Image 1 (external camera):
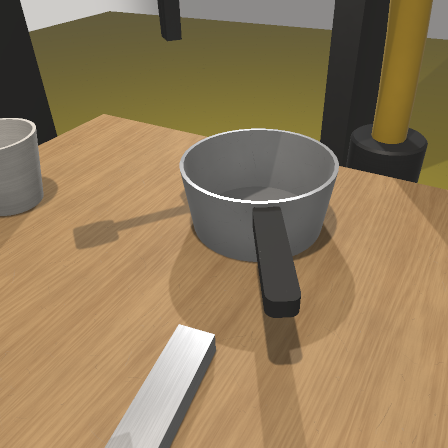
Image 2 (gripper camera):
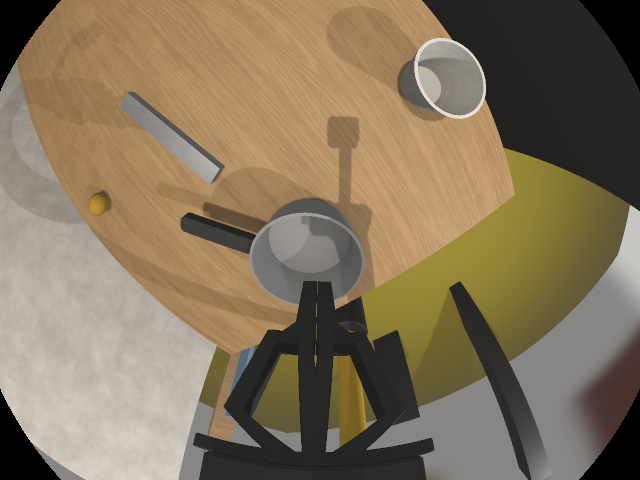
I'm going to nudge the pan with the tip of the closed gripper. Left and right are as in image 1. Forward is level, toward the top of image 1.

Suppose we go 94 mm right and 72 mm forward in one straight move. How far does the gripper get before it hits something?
All the way
